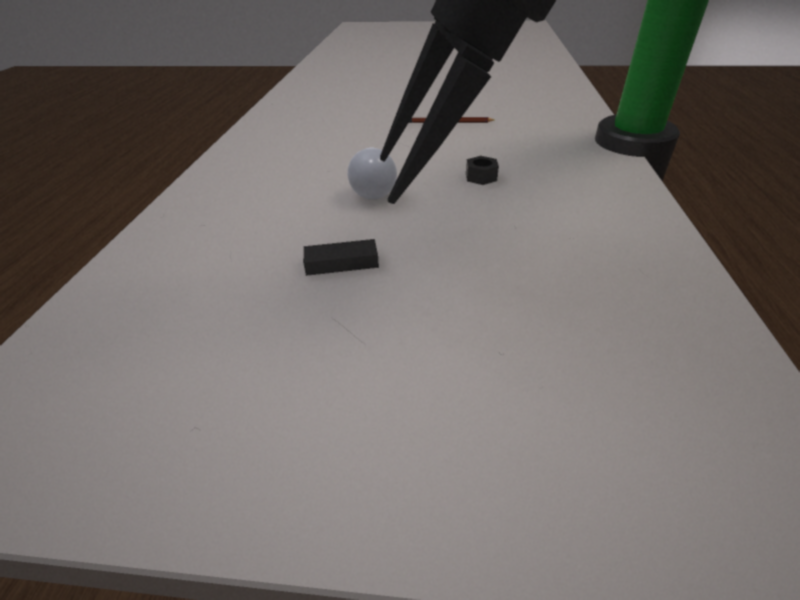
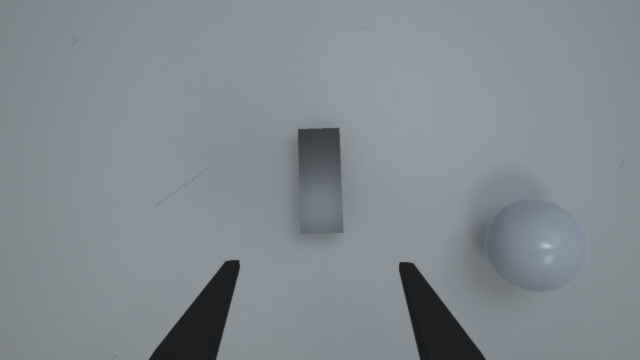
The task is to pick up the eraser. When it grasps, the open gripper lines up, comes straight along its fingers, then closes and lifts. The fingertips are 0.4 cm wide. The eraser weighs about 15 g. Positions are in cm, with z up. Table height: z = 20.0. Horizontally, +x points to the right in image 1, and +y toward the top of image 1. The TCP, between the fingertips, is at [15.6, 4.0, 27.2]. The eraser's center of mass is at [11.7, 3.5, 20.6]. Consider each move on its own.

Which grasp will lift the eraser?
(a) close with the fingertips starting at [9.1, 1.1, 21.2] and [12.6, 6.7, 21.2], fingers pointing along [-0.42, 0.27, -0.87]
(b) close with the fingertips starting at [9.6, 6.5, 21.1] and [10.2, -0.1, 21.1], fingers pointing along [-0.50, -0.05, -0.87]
(b)
